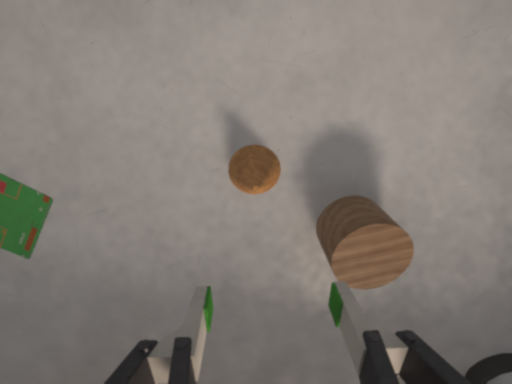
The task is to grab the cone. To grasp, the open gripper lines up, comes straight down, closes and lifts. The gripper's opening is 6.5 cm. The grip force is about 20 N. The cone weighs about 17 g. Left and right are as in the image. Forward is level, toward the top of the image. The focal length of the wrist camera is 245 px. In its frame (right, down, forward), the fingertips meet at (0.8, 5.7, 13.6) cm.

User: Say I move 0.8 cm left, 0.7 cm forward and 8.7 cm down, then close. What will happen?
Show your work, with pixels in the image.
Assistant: Open fingertips: (215, 210) and (290, 208)
Their height above the table: 2.8 cm
Way in: clear.
Between the pads: nothing. They close 0.8 cm to the side of it.
Answer: The fingers miss it, and close on air.

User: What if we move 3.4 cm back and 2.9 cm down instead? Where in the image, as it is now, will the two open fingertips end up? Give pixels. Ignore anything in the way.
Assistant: (221, 299) and (311, 296)

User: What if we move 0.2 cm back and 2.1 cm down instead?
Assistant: (216, 273) and (319, 270)

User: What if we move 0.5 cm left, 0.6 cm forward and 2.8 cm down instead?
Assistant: (209, 255) and (310, 252)

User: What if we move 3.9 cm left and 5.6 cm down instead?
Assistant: (169, 239) and (255, 236)
